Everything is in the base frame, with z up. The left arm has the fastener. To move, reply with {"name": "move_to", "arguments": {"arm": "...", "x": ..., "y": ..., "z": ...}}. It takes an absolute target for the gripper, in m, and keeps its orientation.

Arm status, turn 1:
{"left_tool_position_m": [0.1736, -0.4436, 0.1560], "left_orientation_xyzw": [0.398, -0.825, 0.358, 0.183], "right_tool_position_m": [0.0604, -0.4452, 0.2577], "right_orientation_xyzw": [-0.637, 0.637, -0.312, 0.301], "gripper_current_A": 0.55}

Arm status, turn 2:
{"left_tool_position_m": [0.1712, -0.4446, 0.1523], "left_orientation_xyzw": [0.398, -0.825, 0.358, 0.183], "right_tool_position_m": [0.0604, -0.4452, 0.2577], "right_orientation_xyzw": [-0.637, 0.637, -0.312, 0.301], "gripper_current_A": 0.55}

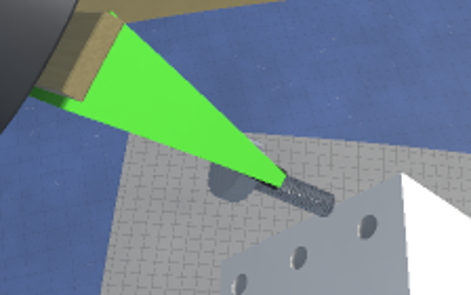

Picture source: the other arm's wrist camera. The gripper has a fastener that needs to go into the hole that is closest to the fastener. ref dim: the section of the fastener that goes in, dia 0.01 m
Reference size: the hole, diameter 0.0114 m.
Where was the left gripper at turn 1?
[0.1736, -0.4436, 0.1560]

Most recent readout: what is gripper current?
0.55 A
